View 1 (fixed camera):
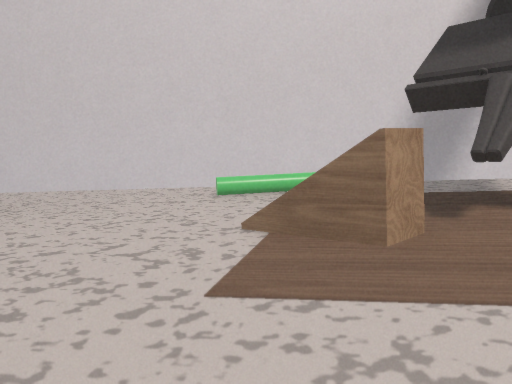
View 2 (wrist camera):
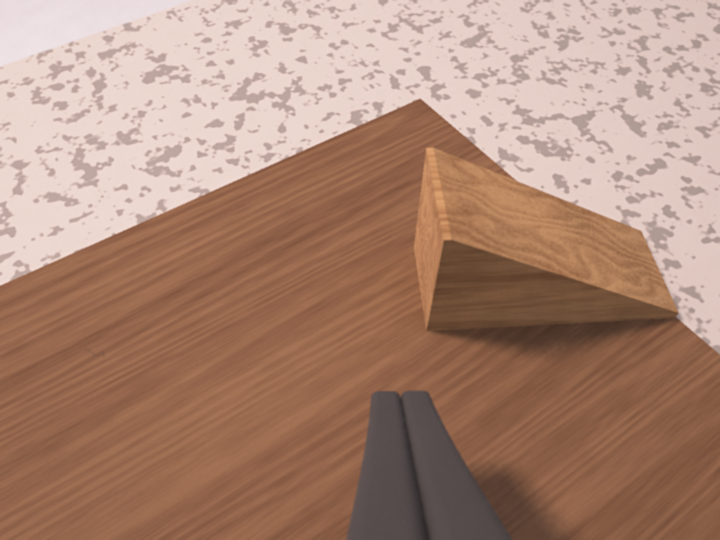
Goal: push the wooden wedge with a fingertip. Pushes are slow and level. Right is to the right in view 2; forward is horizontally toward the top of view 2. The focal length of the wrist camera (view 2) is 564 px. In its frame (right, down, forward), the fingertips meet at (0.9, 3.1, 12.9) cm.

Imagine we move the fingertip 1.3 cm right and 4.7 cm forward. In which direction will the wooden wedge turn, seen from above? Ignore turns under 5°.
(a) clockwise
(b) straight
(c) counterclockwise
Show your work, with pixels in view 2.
The push goes from (400, 403) to (439, 243).
In view 2, it goes mostly up.
The center of mass is at (514, 254). Projected to the push's height, it's at (526, 221).
The push's line passes left of the center of mass.
Pushing up, left of the center of mass, turns it clockwise.
Answer: a

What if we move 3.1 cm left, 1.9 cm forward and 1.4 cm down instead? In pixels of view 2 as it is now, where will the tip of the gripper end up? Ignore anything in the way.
(279, 355)

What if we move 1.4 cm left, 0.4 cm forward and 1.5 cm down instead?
(342, 410)

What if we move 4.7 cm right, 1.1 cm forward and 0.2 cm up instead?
(596, 357)

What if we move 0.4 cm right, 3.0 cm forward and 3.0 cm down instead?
(403, 348)
